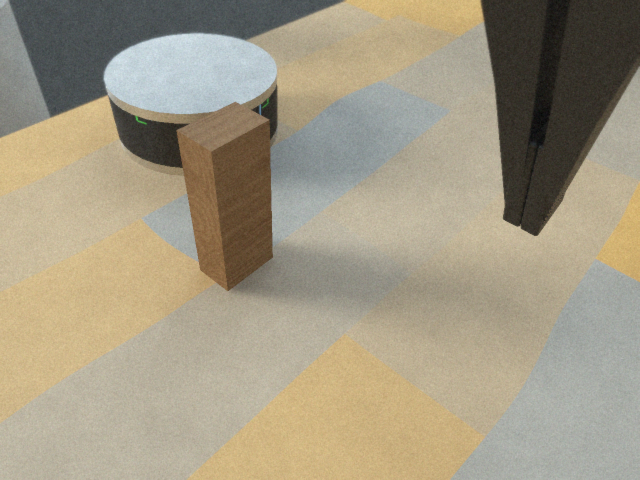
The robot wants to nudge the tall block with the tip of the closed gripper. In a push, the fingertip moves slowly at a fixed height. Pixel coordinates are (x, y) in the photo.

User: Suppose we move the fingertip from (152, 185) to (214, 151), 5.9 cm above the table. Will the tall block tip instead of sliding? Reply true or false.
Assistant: true
